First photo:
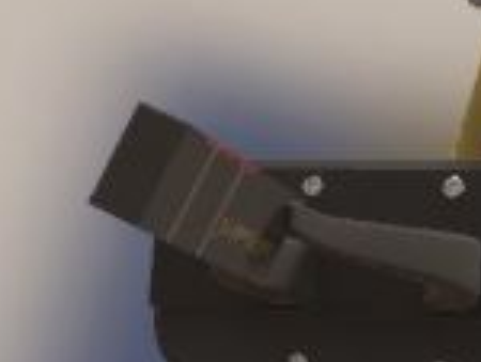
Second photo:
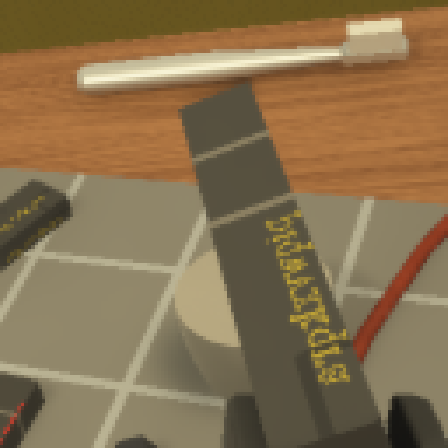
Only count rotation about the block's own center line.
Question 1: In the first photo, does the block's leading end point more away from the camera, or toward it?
toward
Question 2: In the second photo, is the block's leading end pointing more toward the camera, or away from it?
away
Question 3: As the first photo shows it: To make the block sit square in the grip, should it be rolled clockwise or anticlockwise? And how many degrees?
anticlockwise, 24°
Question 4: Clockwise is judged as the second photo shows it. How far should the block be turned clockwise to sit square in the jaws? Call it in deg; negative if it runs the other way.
+24
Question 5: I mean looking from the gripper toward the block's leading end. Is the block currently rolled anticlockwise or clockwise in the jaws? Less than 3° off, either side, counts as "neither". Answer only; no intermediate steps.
anticlockwise
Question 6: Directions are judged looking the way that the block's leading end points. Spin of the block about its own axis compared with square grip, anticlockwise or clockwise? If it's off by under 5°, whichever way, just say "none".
anticlockwise
